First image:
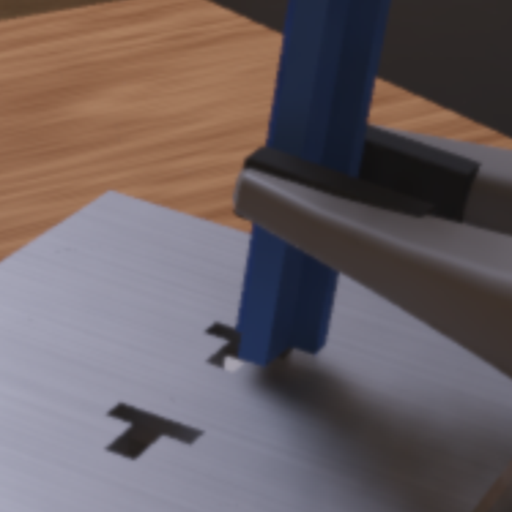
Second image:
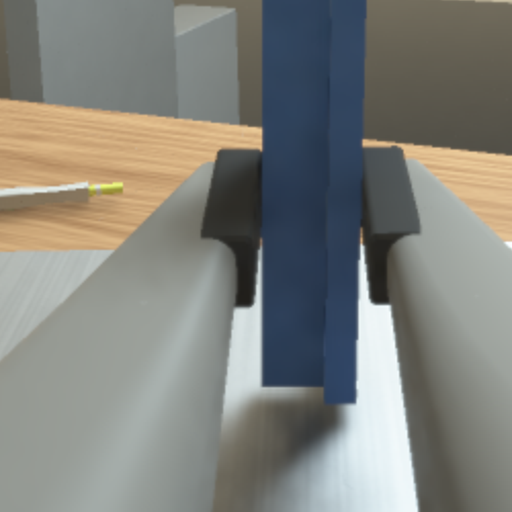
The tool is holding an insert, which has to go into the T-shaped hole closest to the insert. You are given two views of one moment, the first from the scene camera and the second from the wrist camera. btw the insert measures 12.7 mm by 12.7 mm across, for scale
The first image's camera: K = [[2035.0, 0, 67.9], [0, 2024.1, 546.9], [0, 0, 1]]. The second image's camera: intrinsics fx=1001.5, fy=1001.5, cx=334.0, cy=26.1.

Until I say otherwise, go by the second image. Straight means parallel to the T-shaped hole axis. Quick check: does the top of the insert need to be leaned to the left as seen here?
Yes.
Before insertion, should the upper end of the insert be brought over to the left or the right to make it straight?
left
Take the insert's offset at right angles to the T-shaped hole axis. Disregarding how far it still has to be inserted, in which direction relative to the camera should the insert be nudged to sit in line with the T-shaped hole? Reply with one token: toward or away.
away
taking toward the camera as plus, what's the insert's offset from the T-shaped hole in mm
+4.8 mm
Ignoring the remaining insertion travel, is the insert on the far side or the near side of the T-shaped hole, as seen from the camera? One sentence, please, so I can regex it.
It is on the near side.
